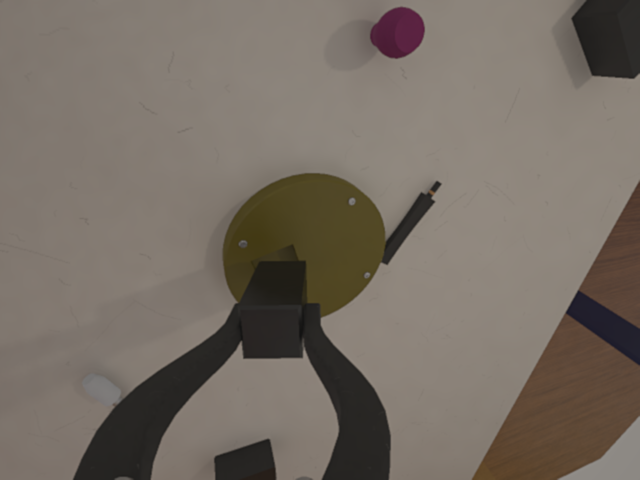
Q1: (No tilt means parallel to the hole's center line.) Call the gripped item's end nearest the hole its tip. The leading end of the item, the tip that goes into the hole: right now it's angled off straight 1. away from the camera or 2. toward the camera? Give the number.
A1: 1

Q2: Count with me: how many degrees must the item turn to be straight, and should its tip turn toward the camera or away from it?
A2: 18 degrees, toward the camera.

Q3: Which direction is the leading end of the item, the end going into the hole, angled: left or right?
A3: right

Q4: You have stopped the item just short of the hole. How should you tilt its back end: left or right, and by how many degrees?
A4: Right, 15°

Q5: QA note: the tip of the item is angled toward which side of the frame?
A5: Right

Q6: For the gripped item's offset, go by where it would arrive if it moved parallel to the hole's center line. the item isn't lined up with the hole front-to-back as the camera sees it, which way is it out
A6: forward, toward the camera

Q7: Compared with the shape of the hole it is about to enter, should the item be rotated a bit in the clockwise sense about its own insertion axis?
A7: No
